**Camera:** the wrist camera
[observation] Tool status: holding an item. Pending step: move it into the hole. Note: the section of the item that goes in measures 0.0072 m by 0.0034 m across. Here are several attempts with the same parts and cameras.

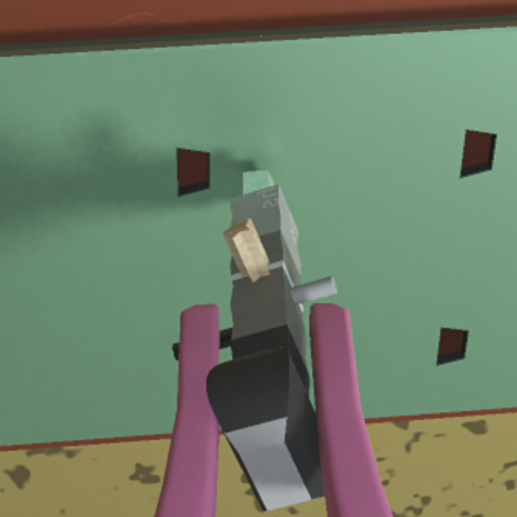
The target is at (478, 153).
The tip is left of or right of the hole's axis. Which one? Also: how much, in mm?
Left, 30.1 mm
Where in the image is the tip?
(263, 188)
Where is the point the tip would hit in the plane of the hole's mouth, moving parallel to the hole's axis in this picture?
(260, 175)

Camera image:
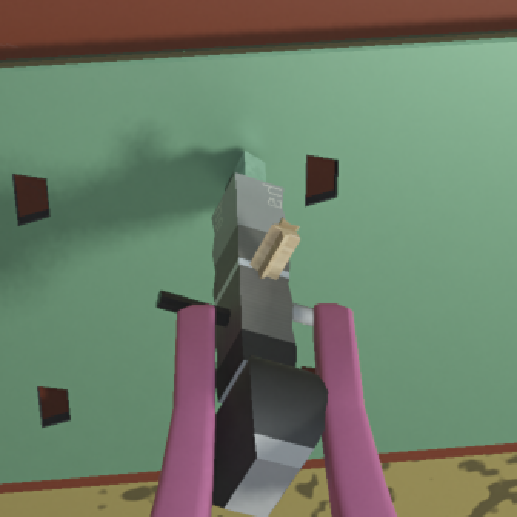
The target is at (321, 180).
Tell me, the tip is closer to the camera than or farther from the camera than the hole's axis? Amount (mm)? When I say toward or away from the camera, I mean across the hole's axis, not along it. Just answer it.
Closer, 4.8 mm
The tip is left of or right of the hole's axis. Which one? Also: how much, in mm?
Left, 9.9 mm
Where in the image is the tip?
(245, 172)
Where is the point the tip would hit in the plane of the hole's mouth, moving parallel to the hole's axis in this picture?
(245, 169)
